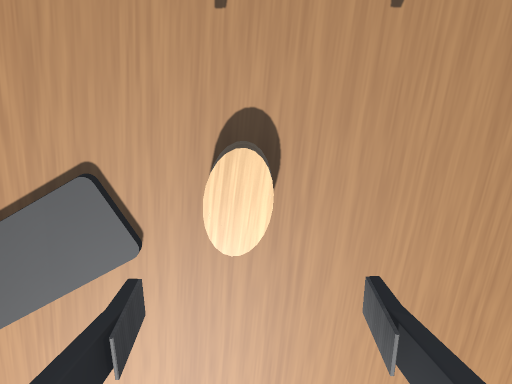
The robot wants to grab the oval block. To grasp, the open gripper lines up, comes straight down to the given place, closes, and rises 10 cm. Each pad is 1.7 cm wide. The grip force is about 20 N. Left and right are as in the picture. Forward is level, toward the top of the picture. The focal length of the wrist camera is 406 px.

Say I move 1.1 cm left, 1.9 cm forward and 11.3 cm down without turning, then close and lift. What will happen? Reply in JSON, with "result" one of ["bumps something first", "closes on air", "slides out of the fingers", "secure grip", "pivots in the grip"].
{"result": "secure grip"}

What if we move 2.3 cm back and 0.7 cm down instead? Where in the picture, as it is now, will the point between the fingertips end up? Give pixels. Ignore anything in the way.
(254, 330)

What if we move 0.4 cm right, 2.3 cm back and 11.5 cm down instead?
(259, 231)
